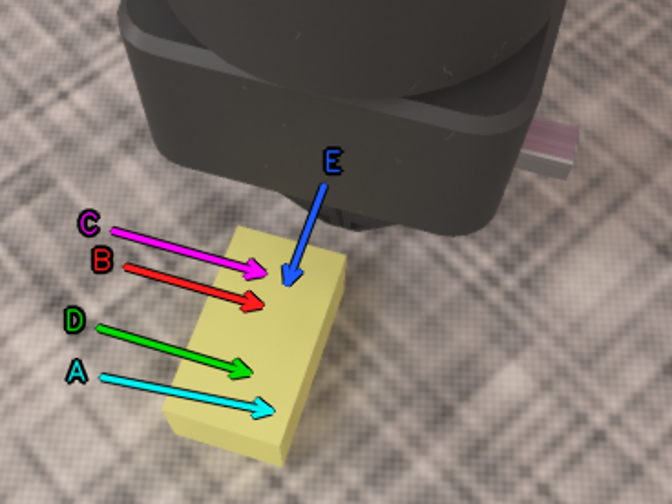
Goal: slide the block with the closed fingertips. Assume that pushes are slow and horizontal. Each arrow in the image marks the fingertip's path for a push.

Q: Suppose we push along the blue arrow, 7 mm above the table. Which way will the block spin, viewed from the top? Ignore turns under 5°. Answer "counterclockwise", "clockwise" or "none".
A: none
